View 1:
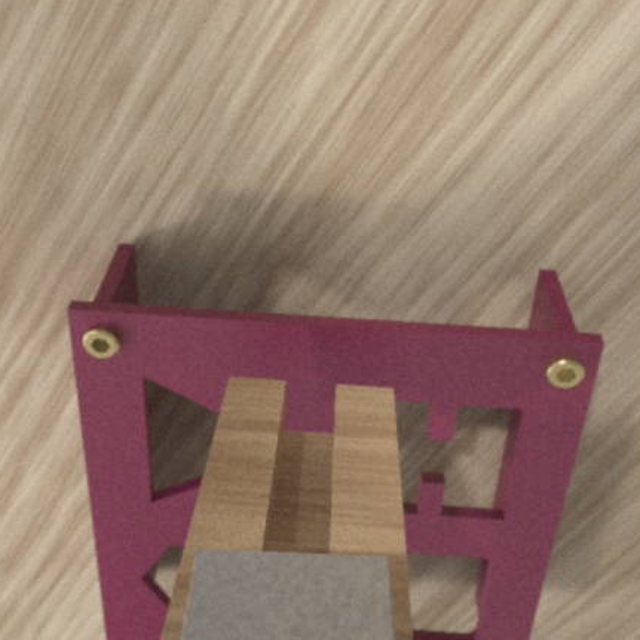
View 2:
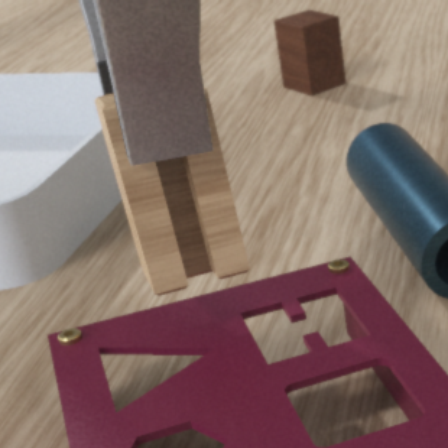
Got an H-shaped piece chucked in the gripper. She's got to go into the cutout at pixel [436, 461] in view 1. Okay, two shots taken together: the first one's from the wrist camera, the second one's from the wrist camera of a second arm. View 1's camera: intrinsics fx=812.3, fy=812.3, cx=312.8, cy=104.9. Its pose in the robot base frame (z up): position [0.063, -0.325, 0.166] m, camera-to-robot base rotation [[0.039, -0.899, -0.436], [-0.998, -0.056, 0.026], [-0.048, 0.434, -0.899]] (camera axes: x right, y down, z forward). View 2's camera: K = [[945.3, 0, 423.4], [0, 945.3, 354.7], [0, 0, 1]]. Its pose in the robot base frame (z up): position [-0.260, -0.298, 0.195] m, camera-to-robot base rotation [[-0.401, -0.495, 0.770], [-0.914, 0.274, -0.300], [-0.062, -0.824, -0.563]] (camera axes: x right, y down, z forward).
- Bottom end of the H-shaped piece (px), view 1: [307, 449]
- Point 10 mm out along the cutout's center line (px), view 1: [442, 512]
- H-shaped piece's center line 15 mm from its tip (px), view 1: [301, 523]
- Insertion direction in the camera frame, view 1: [0.05, -0.43, 0.90]
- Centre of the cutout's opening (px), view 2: [304, 323]
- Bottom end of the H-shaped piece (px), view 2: [195, 273]
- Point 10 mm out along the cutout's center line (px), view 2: [298, 290]
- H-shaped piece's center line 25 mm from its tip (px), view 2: [170, 178]
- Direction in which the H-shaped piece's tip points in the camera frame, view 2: [0.15, 0.90, 0.40]
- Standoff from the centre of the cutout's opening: 13 mm
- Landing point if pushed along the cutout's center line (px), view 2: [205, 317]
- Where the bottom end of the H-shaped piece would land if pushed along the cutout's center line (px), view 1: [311, 383]
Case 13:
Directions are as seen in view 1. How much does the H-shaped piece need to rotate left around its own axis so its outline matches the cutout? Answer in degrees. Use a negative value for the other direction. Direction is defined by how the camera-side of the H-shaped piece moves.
0.0
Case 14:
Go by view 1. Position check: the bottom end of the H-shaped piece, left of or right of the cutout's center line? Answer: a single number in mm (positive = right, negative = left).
-21
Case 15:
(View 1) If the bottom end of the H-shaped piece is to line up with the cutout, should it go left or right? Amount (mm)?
Right, 21 mm
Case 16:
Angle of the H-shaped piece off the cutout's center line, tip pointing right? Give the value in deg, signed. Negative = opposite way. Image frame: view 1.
-0.5
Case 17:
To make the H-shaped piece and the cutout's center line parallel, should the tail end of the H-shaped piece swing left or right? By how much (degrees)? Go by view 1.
Left, 0.5°
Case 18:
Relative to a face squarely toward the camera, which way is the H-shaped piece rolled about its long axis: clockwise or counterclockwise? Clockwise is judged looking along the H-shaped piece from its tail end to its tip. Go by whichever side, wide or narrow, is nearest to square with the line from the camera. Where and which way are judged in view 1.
Counterclockwise
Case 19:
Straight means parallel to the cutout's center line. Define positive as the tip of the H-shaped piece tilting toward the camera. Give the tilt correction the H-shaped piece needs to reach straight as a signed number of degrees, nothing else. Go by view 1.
11.5
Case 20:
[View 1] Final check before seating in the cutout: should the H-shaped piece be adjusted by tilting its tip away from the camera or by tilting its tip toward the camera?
It should be adjusted by tilting its tip 11.5° toward the camera.
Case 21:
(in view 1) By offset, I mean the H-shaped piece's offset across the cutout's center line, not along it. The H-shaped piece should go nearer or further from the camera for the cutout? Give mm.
Further, 18 mm.
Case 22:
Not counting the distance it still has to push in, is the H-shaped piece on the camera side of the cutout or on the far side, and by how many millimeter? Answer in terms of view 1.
On the camera side, 18 mm.
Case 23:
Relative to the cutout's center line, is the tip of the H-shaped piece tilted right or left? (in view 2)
Right
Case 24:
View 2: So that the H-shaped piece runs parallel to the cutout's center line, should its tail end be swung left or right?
Right
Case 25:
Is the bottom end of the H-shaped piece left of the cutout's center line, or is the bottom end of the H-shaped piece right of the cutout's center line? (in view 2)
Left
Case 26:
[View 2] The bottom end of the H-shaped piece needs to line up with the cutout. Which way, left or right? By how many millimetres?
Right, 25 mm
